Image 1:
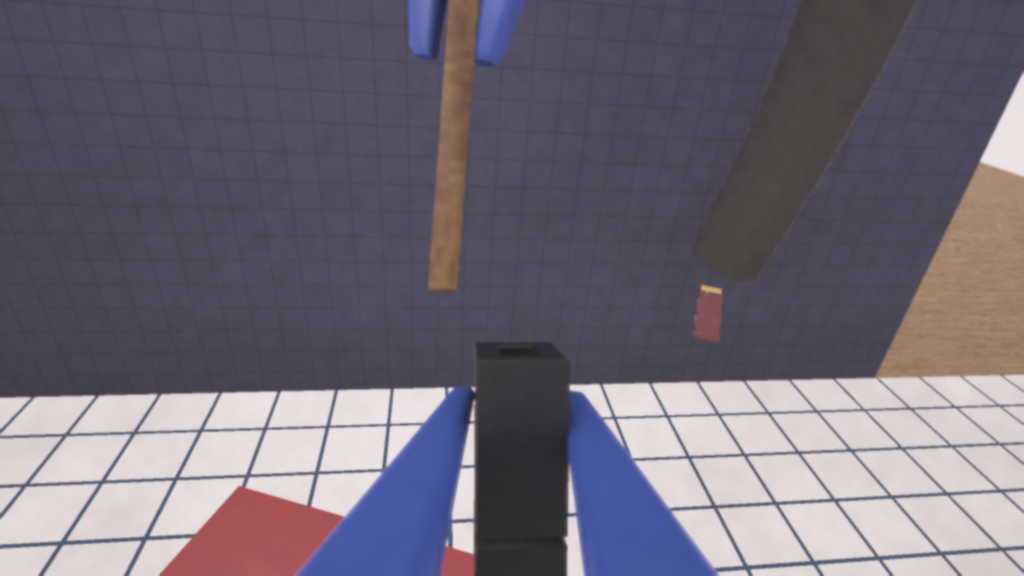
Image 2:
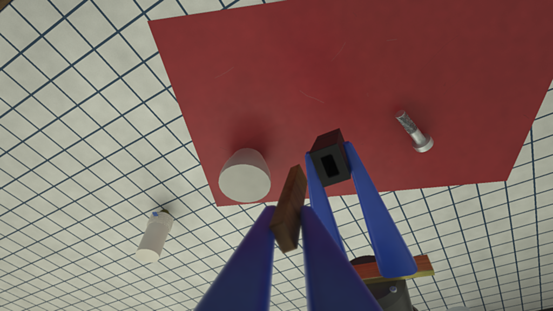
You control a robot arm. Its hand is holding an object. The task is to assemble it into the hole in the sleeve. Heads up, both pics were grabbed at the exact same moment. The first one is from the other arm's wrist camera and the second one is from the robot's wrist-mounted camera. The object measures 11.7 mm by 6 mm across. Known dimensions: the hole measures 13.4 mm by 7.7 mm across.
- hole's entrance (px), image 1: x=518, y=350
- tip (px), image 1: x=442, y=289
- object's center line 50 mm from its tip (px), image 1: x=459, y=59
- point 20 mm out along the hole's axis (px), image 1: x=518, y=258
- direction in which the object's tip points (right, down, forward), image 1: [-0.08, 0.99, 0.07]
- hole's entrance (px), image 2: x=329, y=166
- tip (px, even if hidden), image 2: x=299, y=174
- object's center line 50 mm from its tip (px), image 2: x=290, y=209
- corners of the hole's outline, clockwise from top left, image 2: x=319, y=158, x=331, y=154, x=339, y=173, x=327, y=177
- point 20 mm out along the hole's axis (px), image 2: x=327, y=176
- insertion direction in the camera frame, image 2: [0.23, -0.25, 0.94]
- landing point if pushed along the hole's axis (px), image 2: x=302, y=167
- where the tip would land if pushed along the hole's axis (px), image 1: x=442, y=346
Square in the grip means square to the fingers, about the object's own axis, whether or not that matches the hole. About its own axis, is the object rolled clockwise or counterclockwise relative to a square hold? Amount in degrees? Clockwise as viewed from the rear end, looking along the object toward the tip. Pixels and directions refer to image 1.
counterclockwise, 26°
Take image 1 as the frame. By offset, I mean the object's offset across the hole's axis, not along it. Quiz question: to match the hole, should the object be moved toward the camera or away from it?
Toward it
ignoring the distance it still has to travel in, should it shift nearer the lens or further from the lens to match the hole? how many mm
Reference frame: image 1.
nearer the lens, 4.3 mm
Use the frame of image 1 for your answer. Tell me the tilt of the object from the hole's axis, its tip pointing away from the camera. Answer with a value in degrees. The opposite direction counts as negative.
1
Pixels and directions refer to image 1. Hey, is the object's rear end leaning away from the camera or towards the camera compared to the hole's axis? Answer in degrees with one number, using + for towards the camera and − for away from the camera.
1
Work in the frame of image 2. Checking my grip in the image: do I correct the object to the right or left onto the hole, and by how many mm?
Right, 15.7 mm
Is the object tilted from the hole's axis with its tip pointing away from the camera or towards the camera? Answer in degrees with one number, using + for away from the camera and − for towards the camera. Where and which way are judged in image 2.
2
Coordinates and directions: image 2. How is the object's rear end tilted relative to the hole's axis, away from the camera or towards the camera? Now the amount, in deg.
towards, 2°
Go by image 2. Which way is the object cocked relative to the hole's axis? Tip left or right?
left
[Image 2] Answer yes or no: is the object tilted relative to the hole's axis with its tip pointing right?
no
